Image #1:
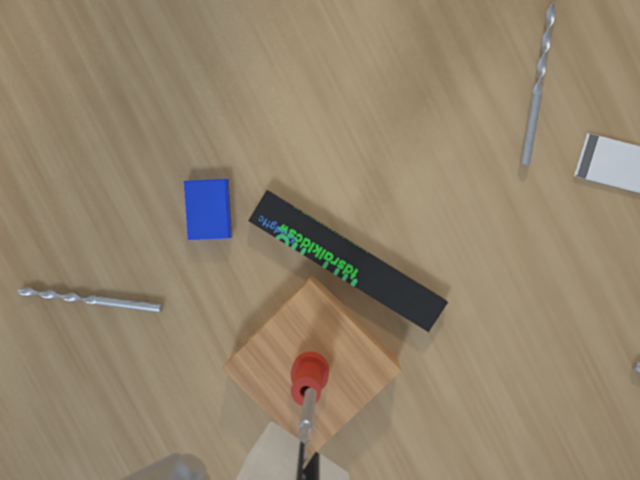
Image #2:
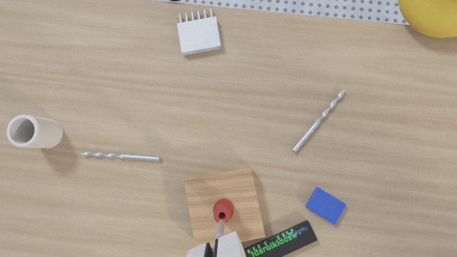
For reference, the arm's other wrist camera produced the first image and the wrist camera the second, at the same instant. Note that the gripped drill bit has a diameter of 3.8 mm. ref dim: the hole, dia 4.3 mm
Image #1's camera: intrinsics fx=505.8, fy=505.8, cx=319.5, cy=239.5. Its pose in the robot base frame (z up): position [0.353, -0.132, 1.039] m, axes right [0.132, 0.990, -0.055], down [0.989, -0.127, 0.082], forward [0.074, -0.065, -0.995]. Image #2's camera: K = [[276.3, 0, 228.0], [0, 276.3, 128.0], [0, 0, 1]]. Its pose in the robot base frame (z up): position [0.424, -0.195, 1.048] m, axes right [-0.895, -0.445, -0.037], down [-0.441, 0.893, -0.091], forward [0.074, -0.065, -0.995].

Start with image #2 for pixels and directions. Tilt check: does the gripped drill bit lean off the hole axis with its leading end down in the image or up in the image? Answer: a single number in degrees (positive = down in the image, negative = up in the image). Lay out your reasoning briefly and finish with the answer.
Leading end at (221, 222)
20 mm back along its center line: (220, 233)
If it were straight, that would be at (219, 231)
The difference has a component of 1.4 px down in the image
At about 1.91 px/mm, that's 1.4 / 1.91 = 0.7 mm
Its rear end leans asin(0.7 / 20) = 2° that way, so its leading end points up in the image
=> -2

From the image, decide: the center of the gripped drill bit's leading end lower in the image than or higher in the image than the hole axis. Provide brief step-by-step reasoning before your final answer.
Leading end at (221, 222), hole at (221, 215)
Gap along the axis ≈ 5.8 mm
Pushed straight in, it lands at (222, 220)
Its miss has a component of 4.5 px down in the image
Scale that way ≈ 1.62 px/mm
Offset = 4.5 / 1.62 = 2.8 mm
=> Lower

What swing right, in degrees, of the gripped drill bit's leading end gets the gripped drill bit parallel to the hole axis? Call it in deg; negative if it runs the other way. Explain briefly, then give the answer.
Leading end at (221, 222)
20 mm back along its center line: (220, 233)
If it were straight, that would be at (219, 231)
The difference has a component of 0.7 px right
At about 1.85 px/mm, that's 0.7 / 1.85 = 0.4 mm
Its rear end leans asin(0.4 / 20) = 1° that way, so its leading end points left
=> 1
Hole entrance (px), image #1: (305, 391)
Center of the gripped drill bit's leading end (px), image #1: (310, 393)
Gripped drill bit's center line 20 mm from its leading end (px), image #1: (307, 417)
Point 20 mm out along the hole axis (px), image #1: (300, 416)
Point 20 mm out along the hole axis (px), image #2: (219, 223)
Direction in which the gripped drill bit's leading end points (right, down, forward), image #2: [0.02, 0.06, 1.00]
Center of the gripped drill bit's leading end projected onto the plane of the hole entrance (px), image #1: (312, 387)
